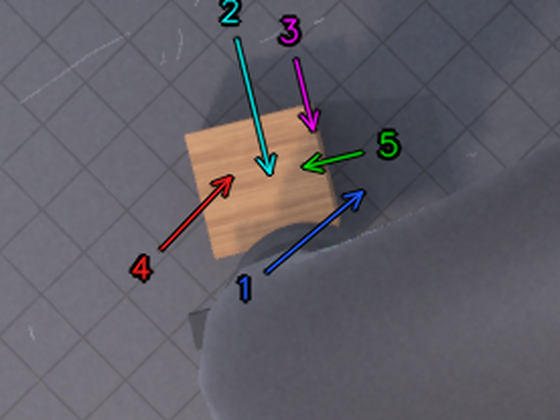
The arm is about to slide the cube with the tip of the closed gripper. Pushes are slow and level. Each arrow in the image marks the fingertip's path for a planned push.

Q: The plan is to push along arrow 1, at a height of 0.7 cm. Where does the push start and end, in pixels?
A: From [266, 271] to [361, 192]

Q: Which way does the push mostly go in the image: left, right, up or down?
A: right

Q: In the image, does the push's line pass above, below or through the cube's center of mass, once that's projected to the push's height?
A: Below it

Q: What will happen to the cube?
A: It slides, and turns counterclockwise by about 20° (seen from above).
